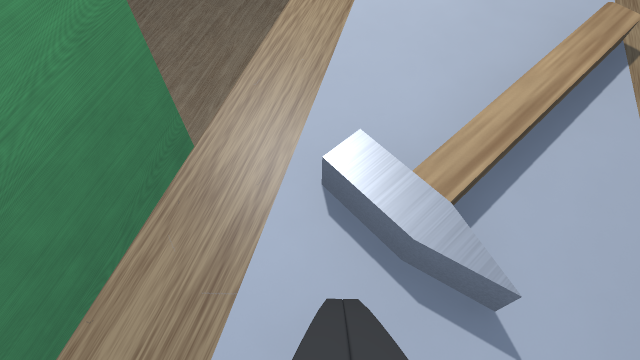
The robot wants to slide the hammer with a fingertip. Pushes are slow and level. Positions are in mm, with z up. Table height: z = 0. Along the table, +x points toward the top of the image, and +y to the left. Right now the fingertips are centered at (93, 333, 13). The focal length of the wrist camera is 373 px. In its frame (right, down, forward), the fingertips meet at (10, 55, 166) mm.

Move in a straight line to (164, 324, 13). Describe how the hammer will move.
It slides, and turns clockwise by about 20° (seen from above).

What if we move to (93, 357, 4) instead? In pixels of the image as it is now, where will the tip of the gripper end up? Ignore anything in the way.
(287, 309)

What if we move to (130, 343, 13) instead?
(318, 229)

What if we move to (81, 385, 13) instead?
(220, 335)

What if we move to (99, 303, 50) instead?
(427, 265)

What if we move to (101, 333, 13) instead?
(341, 288)
